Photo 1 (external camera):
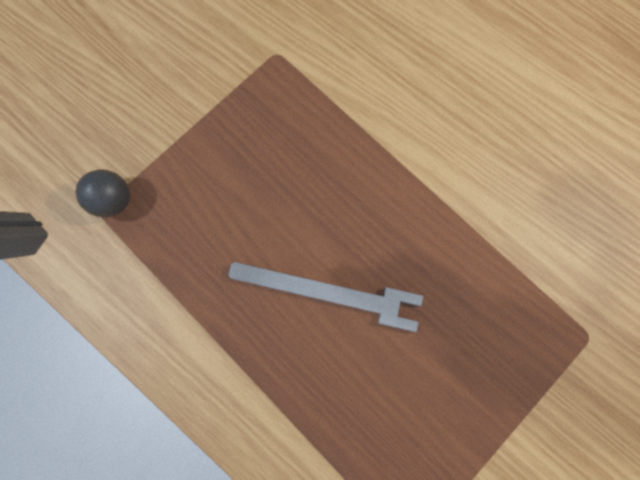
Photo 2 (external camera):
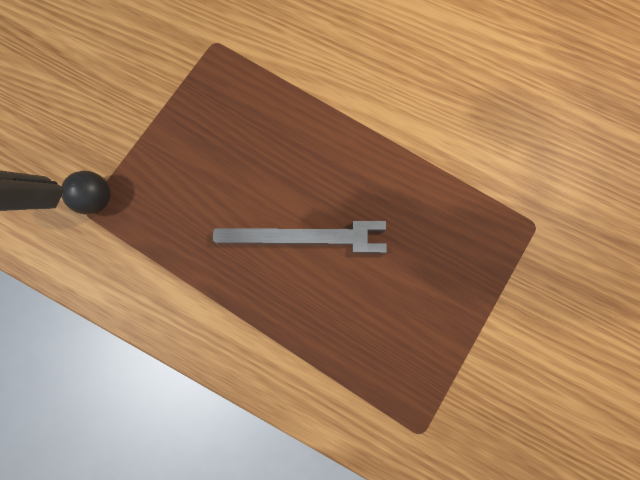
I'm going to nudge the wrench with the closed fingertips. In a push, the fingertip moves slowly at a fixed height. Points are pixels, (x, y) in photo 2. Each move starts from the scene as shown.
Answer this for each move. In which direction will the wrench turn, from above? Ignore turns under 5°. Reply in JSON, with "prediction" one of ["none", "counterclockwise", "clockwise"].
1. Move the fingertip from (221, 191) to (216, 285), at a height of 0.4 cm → {"prediction": "counterclockwise"}
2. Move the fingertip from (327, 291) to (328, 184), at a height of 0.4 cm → {"prediction": "counterclockwise"}
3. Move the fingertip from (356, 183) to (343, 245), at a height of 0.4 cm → {"prediction": "clockwise"}
